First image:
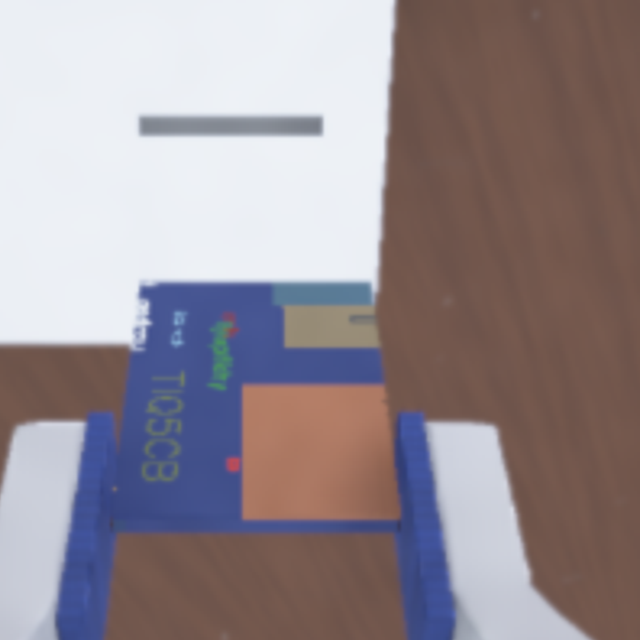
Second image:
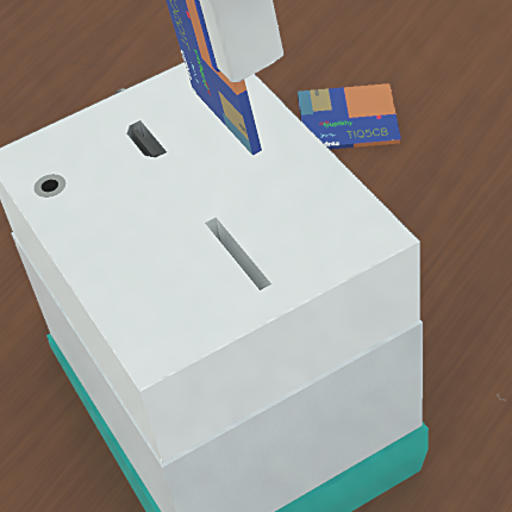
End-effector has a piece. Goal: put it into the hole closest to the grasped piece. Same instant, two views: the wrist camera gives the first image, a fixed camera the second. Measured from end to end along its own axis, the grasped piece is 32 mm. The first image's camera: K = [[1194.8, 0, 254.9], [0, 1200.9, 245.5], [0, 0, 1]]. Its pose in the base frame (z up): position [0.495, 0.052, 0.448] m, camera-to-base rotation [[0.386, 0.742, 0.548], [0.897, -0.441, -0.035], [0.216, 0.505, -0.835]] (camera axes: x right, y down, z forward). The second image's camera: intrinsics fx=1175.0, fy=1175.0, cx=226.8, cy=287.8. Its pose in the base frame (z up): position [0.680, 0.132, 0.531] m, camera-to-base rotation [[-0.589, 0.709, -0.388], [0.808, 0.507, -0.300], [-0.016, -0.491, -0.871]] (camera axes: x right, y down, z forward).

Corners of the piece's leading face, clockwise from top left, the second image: x=192, y=90, x=201, y=85, x=262, y=151, x=253, y=156
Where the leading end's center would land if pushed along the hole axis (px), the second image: x=249, y=258

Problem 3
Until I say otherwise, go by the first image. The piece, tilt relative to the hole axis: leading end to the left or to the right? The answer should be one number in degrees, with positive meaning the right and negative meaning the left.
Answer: 0.1
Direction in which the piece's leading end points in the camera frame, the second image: [0.20, 0.60, 0.78]
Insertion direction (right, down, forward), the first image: [0.00, -0.52, 0.86]
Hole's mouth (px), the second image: x=237, y=252
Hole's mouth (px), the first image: x=230, y=126
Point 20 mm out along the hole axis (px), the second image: x=226, y=190

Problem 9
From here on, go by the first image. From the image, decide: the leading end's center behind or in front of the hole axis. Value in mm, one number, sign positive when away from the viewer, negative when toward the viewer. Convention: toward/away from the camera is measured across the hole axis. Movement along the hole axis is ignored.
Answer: -1

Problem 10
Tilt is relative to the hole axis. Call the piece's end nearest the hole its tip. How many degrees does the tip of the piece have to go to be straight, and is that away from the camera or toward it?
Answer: 4.7°, away from the camera

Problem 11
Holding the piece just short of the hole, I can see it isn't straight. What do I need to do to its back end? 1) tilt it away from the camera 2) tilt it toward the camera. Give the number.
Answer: 2

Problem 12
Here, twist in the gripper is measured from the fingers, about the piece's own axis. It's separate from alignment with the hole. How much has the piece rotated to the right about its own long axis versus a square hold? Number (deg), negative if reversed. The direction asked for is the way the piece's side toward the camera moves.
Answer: 0.0

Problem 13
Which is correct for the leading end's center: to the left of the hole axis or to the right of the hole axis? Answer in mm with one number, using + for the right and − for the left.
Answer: 3

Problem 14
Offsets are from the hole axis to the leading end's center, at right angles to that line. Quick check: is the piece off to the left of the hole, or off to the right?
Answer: It's off to the right.
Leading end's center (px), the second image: x=226, y=120
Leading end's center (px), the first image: x=255, y=287

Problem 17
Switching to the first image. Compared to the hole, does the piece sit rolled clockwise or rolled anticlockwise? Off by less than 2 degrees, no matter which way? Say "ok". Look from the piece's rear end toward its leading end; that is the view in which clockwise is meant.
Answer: ok
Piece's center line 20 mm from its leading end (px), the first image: x=255, y=423
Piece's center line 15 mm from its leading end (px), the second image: x=210, y=62
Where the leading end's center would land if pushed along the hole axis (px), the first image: x=254, y=117
